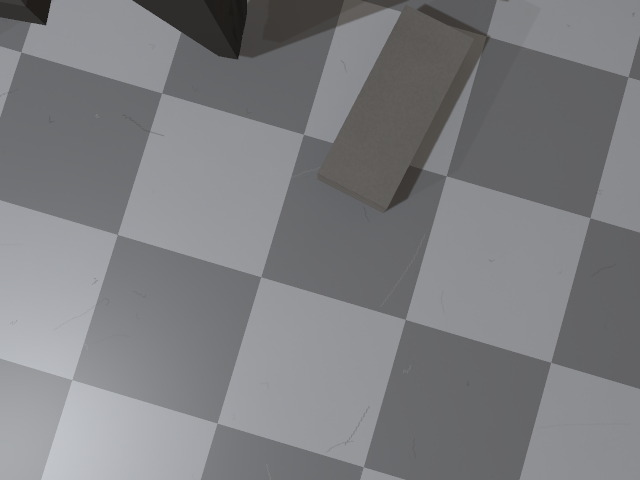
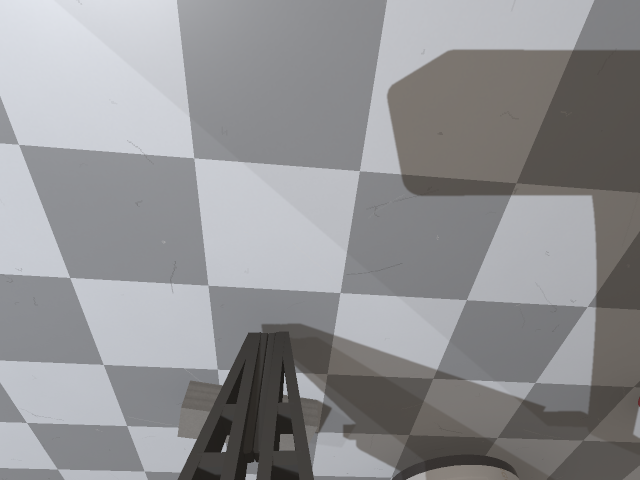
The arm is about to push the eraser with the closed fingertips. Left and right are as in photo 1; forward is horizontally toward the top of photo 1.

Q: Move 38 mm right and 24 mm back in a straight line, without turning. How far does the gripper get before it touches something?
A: About 36 mm
